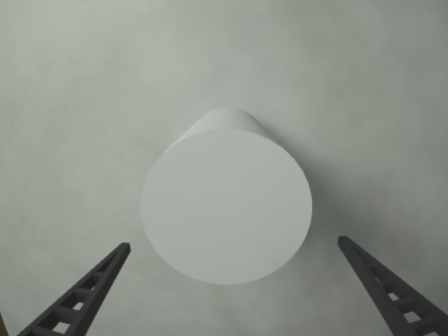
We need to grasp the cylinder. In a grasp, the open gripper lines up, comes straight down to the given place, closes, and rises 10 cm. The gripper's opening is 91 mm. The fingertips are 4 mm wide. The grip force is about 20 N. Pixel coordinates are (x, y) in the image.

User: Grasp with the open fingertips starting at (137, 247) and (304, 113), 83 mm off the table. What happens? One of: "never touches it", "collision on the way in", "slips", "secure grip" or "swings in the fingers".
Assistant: secure grip
